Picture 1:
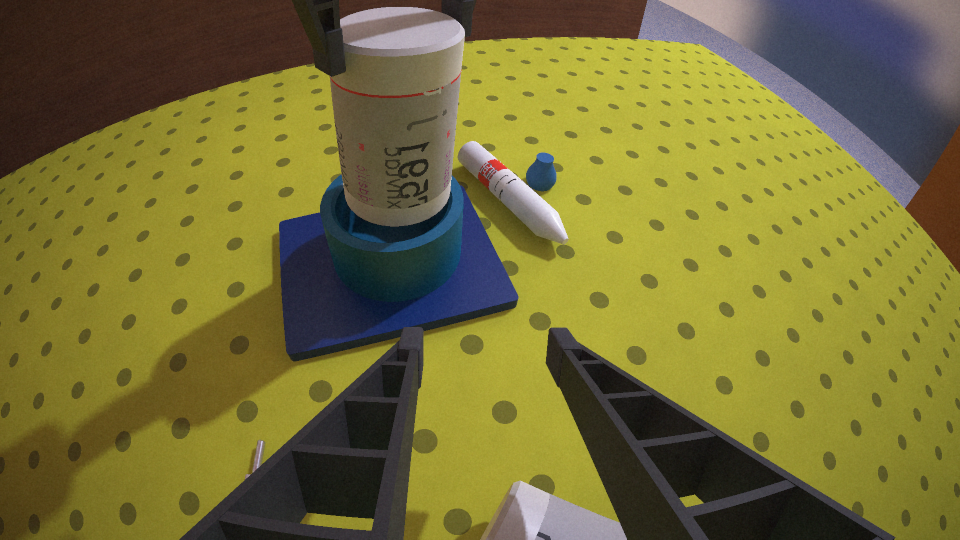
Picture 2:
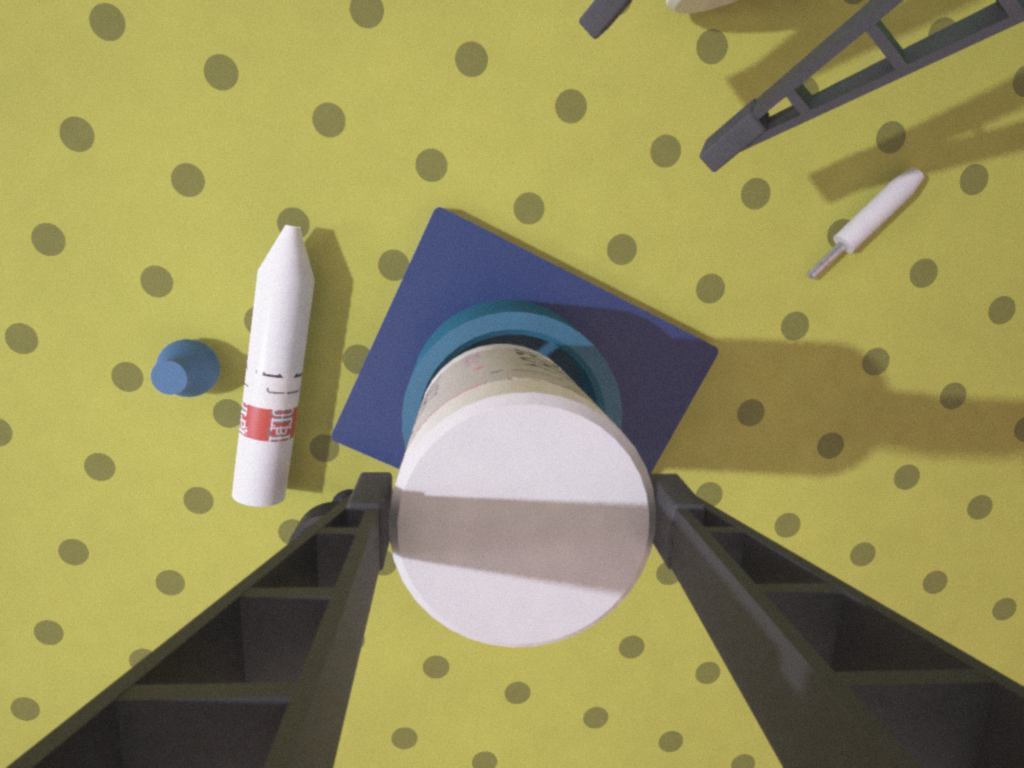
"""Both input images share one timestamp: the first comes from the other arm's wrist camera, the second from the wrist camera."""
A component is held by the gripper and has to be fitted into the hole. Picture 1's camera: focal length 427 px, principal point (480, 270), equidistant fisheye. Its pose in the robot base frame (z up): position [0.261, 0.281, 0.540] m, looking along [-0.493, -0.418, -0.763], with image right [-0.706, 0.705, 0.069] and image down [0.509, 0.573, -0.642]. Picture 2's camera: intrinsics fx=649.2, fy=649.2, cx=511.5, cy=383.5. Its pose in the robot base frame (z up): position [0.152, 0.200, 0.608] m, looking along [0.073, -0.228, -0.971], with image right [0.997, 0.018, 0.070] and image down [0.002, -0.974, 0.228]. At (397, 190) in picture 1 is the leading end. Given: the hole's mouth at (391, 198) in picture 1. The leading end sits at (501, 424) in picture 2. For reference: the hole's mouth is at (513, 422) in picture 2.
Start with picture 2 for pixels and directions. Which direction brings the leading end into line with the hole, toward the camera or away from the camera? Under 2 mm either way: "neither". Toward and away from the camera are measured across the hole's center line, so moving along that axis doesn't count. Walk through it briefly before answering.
Picture 2: leading end at (501, 424), hole at (513, 422)
Picture 1: leading end at (397, 190), hole at (391, 198)
Let g be the gap along the axis, d the offset away from picture 2's camera, and s the offset to the right in picture 2
s ≈ -4.2 mm
In picture 2 it looks -0.3 mm out along the axis: 0.29 g + 0.96 d + 0.03 s = -0.3
In picture 1 it looks 3.7 mm out along the axis: 0.76 g + 0.45 d - 0.46 s = 3.7
Solving: g = 3.0 mm, d = -1.1 mm
Final answer: neither
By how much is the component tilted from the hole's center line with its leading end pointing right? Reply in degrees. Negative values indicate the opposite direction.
-1
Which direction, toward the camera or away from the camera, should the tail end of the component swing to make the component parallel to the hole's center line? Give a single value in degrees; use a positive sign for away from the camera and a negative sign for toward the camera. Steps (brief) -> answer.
If it were straight, the component would be seen about 17° from end-on
It's seen about 14° from end-on
Its tail end leans 17 - 14 = 3° toward the camera, so its leading end points away from the camera
Final answer: 3
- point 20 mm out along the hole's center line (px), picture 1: (388, 167)
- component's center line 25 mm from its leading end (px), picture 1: (396, 152)
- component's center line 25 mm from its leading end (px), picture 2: (505, 443)
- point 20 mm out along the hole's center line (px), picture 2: (517, 440)
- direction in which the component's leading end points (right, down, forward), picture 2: [-0.07, -0.17, 0.98]
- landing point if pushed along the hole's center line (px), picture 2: (500, 421)
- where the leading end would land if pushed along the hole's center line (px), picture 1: (397, 195)
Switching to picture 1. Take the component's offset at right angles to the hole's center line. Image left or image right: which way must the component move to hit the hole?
Image left
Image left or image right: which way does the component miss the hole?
Image right
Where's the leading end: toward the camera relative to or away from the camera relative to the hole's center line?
away
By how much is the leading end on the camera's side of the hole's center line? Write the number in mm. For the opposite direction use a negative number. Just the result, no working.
-2.3
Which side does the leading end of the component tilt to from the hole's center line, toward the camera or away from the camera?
away
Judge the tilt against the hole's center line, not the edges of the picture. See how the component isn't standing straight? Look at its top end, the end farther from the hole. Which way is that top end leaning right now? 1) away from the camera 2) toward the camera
2
